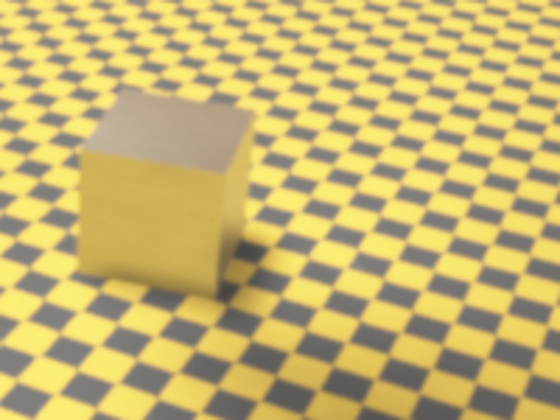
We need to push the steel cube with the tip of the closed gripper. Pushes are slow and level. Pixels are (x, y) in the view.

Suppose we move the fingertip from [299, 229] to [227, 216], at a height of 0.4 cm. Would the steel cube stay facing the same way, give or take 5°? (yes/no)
no
